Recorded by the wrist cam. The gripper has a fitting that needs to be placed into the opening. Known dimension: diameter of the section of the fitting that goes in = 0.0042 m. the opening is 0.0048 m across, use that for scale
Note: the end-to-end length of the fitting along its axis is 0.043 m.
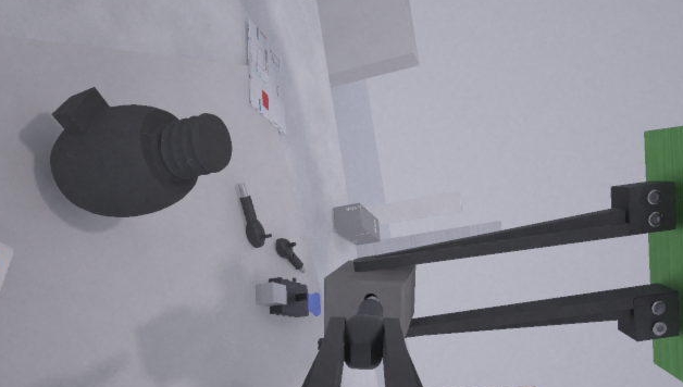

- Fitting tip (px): (372, 302)
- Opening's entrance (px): (370, 300)
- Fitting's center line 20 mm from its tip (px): (367, 323)
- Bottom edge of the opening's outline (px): (370, 307)
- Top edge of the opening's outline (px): (370, 293)
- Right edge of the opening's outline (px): (377, 300)
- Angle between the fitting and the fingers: 4°
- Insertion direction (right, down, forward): [0.18, -0.15, 0.97]
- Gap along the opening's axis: 11.9 mm
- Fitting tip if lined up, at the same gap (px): (363, 310)
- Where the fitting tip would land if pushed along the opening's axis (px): (379, 293)
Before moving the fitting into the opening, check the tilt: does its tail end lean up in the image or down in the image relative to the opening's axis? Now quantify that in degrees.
0°
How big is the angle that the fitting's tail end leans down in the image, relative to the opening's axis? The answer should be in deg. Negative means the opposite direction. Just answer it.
0
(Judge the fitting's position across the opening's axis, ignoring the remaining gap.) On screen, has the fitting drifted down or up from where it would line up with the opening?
Up
